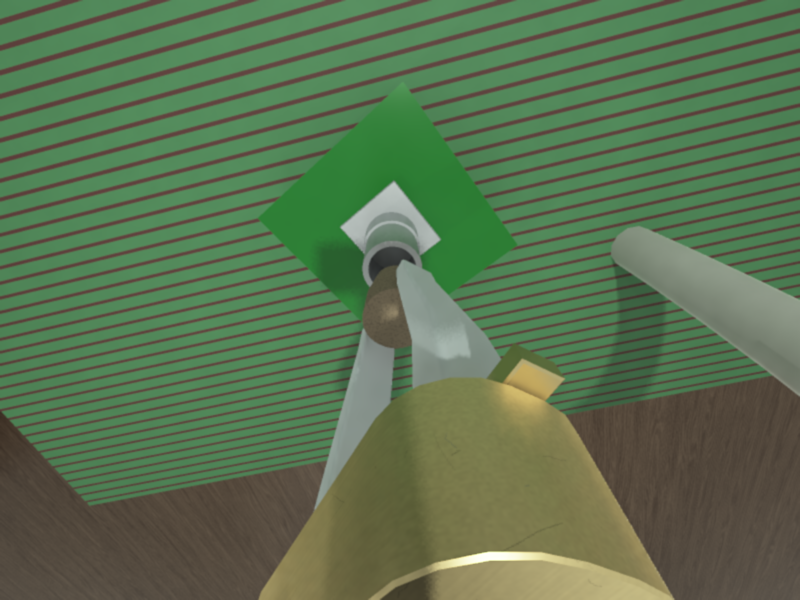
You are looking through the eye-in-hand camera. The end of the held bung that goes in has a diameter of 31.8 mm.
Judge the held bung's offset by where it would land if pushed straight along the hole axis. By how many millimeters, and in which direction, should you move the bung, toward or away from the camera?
2.8 mm away from the camera
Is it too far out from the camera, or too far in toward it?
Too far in toward the camera, 2.8 mm.
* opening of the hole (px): (392, 269)
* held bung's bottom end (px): (395, 284)
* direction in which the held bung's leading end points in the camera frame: [-0.03, -0.44, 0.90]
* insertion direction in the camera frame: [-0.03, -0.44, 0.90]
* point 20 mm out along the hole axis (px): (392, 281)
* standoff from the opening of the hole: 31.0 mm
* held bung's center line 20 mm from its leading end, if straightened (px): (395, 299)
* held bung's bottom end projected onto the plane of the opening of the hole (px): (394, 265)
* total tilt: 0°
